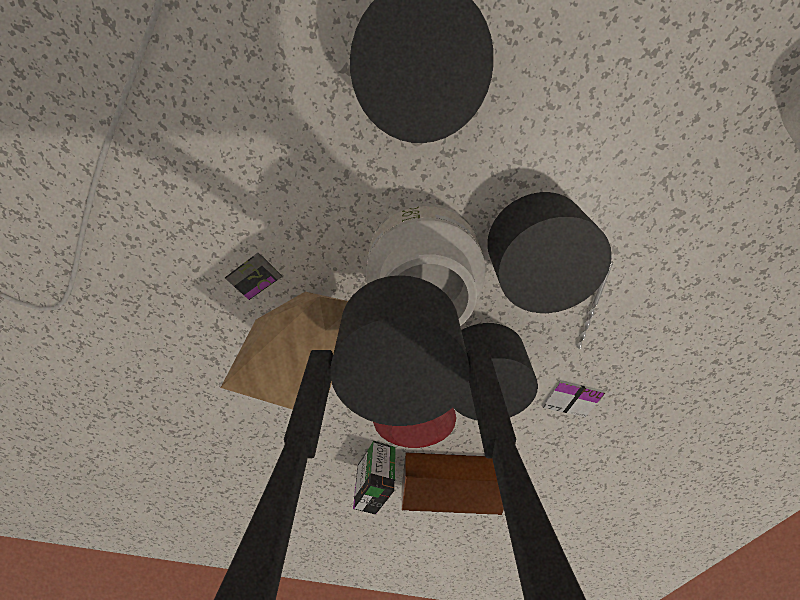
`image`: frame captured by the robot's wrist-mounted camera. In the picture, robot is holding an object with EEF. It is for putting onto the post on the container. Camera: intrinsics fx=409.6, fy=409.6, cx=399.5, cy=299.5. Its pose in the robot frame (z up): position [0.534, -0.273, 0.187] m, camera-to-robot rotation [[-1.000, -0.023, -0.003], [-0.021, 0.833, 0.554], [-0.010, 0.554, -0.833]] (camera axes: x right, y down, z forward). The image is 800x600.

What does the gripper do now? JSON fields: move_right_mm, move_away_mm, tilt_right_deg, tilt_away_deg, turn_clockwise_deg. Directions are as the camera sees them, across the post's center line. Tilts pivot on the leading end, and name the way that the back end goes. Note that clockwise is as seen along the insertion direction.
{"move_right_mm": 11.9, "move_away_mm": -4.2, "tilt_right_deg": -1, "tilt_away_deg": 4, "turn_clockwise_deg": 0}
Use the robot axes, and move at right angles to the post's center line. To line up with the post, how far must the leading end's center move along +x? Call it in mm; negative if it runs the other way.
-11.6
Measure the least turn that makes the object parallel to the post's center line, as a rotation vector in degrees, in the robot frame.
[-4, 1, 0]
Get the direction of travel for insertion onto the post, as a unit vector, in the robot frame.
[0.00, 0.00, -1.00]
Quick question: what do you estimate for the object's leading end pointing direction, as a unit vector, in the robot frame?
[0.01, 0.06, -1.00]
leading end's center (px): (400, 327)
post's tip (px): (427, 299)
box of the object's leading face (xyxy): [341, 275, 458, 373]
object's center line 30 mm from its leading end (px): (400, 376)
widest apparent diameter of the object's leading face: 117 px
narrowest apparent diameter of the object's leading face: 97 px
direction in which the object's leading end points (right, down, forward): [0.00, -0.50, 0.87]
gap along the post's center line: 13.6 mm
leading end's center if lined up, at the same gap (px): (429, 318)
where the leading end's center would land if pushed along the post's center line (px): (400, 308)
